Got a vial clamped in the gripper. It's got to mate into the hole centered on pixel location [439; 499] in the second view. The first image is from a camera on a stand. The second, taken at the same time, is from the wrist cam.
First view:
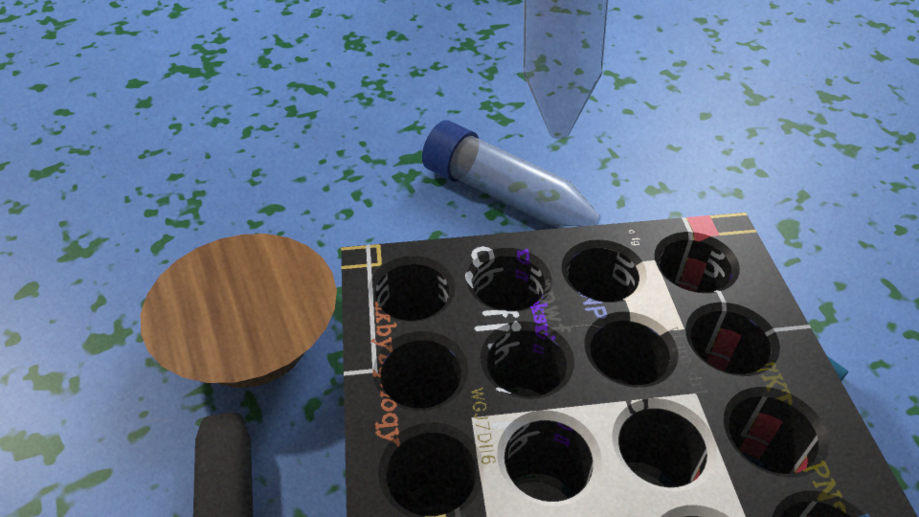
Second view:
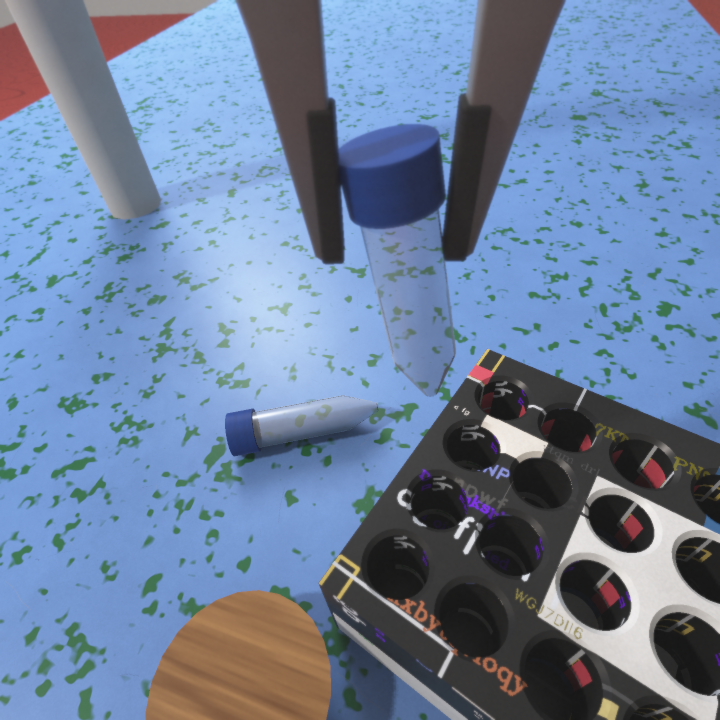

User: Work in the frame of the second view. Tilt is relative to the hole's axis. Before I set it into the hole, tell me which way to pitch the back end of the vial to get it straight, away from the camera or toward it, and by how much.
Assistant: Toward the camera by 3°

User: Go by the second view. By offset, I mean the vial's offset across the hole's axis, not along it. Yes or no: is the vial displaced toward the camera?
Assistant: No

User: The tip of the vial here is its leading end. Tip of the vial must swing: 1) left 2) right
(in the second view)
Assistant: 1

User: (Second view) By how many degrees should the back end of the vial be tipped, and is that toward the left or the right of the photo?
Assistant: 9°, toward the right.

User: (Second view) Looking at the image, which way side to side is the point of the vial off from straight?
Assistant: Right

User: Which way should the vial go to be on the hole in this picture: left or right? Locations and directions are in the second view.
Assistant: right
